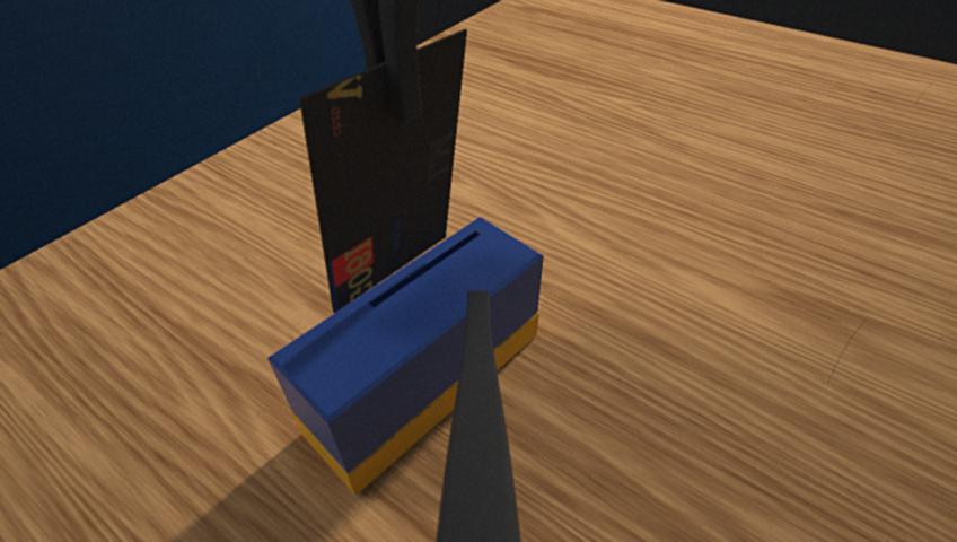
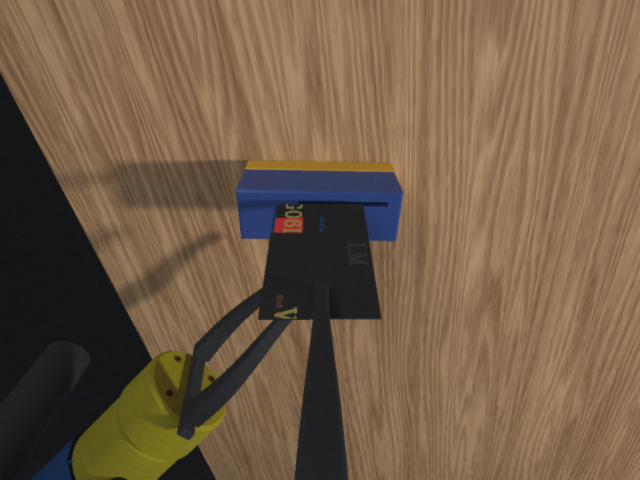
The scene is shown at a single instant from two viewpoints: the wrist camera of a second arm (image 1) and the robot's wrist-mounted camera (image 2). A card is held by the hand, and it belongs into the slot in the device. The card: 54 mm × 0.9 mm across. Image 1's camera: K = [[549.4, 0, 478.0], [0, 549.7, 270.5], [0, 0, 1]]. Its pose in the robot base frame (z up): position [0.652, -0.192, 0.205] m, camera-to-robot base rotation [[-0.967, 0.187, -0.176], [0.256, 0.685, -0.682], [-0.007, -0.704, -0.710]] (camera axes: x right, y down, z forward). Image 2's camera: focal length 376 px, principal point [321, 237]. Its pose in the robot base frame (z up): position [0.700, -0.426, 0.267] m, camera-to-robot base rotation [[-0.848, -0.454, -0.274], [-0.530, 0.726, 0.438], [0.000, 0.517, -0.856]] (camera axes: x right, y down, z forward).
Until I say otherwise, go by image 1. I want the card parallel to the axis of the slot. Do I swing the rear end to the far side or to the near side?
Far side
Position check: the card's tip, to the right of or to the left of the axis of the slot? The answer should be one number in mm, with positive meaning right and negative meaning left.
-13.6
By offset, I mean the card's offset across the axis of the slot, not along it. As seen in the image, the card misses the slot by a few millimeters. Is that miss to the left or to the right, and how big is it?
To the left, 13.6 mm
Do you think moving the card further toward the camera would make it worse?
Yes
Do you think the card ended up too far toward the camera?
Yes
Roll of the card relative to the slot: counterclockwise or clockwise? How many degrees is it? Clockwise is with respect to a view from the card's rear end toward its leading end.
1.1° counterclockwise
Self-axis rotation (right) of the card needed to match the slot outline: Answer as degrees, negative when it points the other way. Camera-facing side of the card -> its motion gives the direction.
-1.1
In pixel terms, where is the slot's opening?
[428, 266]
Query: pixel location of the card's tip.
[393, 272]
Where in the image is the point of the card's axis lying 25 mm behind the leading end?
[392, 226]
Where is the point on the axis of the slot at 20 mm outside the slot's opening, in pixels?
[424, 227]
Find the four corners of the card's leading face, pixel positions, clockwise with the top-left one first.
[336, 310], [441, 238], [443, 239], [337, 311]
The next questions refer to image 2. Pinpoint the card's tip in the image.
[319, 204]
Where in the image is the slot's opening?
[343, 203]
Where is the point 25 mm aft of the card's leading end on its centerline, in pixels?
[319, 230]
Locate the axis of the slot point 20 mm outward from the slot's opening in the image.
[345, 219]
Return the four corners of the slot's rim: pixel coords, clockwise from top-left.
[298, 200], [388, 202], [387, 206], [298, 205]
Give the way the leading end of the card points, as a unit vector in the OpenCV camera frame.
[-0.01, -0.65, 0.76]
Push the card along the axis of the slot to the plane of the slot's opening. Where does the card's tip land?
[319, 200]
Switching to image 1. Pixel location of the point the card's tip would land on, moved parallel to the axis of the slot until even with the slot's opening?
[395, 283]
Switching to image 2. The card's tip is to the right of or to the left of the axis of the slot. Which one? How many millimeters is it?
15.0 mm left
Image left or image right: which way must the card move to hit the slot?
Image right
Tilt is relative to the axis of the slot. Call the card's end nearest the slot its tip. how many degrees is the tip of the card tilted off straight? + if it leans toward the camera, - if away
+9.3°
